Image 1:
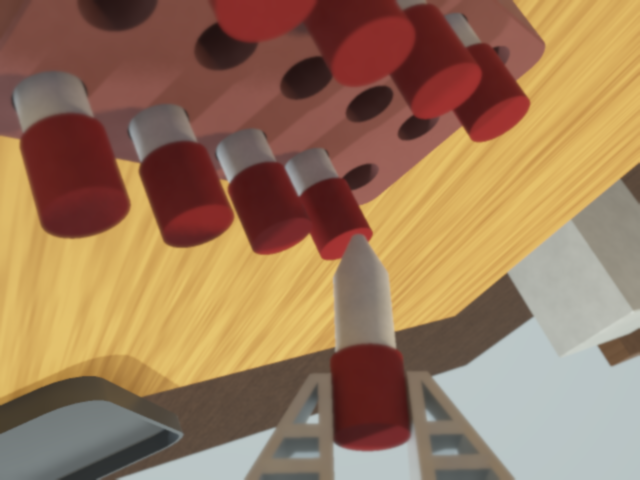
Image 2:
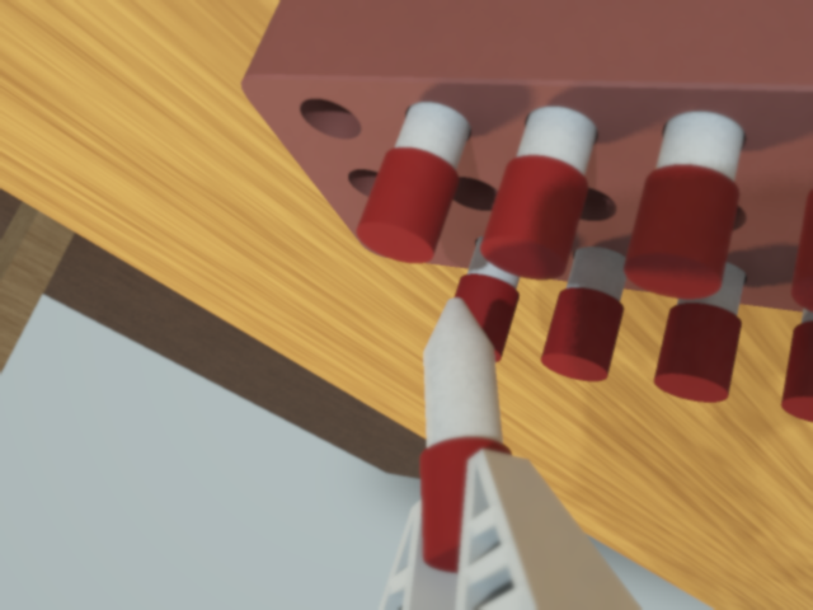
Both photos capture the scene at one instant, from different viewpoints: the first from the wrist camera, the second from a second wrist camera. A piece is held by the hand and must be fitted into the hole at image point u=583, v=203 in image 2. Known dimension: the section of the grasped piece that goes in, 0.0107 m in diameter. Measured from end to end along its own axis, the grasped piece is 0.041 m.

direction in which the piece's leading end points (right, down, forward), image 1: [-0.02, -0.80, 0.60]
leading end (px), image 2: (455, 302)
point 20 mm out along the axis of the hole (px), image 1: (350, 157)
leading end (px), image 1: (358, 238)
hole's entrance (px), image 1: (307, 78)
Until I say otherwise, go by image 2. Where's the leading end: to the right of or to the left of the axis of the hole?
left
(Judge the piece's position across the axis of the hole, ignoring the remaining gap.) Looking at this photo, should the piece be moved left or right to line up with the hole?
It should be moved right.
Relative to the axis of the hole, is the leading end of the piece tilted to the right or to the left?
left
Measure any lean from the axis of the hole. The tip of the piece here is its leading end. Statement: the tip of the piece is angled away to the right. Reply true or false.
false
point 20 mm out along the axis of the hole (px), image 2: (555, 304)
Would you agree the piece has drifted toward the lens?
Yes
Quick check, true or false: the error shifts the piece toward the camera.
True
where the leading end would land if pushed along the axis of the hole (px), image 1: (304, 133)
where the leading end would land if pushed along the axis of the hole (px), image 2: (502, 157)
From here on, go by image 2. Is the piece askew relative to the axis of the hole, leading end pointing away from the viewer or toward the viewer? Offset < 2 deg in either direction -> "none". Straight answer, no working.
away
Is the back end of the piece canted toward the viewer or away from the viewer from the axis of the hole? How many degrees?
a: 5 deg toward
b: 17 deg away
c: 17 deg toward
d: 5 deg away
c
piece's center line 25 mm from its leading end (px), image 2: (464, 444)
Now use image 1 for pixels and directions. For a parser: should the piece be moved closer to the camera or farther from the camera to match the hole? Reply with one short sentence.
It should be moved closer to the camera.
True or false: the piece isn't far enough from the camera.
False
